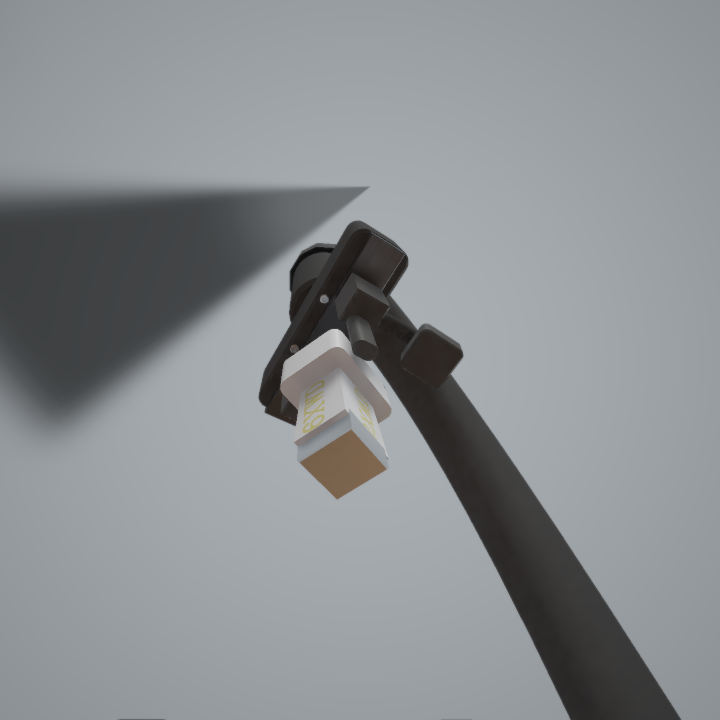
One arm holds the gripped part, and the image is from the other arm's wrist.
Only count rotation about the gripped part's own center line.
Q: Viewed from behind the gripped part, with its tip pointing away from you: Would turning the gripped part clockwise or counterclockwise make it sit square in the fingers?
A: Clockwise
